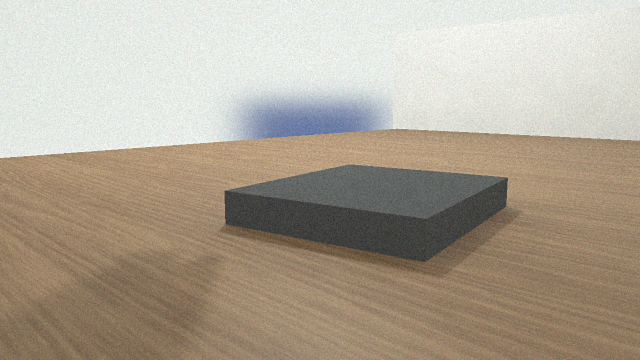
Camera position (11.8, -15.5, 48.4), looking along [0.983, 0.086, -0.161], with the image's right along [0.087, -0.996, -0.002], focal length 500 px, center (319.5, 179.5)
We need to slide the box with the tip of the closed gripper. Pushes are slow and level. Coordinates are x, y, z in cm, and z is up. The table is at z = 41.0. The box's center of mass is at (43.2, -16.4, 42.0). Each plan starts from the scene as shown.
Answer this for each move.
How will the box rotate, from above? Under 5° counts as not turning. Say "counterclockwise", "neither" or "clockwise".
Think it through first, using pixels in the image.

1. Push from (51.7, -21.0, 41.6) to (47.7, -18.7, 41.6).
Center of mass: (376, 199)
Path: (431, 183) to (407, 192)
Looking along the push, its line passes 0.2 cm right of the center of mass.
That leaves almost no lever to turn it.
Answer: neither

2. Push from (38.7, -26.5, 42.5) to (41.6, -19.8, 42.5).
Center of mass: (376, 199)
Path: (570, 209) to (434, 197)
Looking along the push, its line passes 0.1 cm left of the center of mass.
That leaves almost no lever to turn it.
Answer: neither

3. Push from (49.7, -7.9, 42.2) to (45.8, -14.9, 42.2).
Center of mass: (376, 199)
Path: (265, 178) to (354, 188)
Looking along the push, its line passes 1.5 cm left of the center of mass.
Pushing on the left turns it clockwise.
Answer: clockwise
